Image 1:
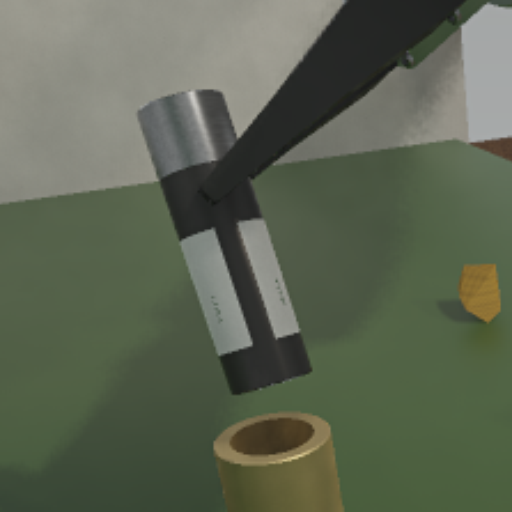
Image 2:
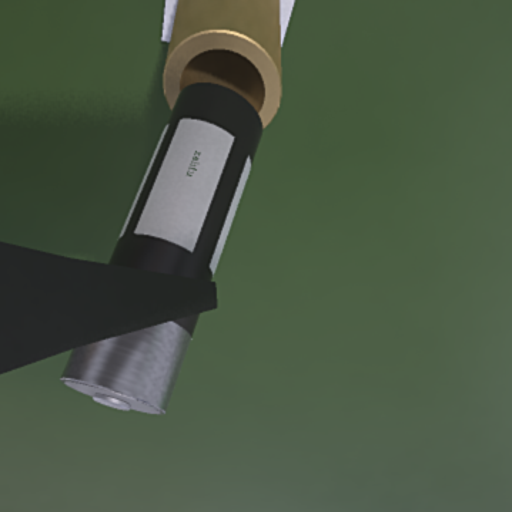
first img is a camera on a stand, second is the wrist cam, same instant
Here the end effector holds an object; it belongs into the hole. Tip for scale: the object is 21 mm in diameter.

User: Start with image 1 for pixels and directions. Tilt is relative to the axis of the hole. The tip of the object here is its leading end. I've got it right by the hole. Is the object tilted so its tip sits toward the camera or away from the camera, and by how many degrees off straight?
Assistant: Tip toward the camera, 20°
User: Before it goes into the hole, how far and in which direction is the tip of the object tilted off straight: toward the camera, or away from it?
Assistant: 20° toward the camera
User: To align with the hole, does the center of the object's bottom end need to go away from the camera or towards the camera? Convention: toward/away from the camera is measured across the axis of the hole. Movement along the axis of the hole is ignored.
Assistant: Away
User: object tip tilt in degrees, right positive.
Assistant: 8
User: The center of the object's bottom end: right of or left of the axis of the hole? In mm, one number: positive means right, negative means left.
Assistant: 3
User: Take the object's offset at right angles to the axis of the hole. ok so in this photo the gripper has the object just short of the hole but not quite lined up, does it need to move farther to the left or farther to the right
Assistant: farther to the left
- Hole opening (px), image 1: (272, 436)
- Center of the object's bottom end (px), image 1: (272, 383)
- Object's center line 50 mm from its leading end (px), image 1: (207, 186)
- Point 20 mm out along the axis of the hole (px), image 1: (258, 364)
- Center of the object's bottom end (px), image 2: (220, 117)
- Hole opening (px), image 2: (222, 92)
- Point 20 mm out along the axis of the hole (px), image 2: (218, 141)
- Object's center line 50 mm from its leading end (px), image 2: (148, 307)
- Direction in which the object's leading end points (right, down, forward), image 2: [0.27, -0.92, 0.29]
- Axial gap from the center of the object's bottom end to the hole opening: 15 mm
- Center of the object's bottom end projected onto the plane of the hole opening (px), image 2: (223, 80)
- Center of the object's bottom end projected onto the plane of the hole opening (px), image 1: (282, 437)
